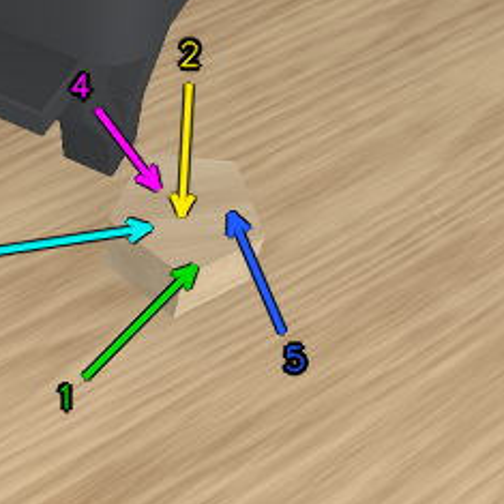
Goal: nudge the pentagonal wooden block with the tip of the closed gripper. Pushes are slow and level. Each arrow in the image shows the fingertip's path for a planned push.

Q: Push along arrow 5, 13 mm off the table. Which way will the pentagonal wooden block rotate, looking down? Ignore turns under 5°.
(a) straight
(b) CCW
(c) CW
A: b
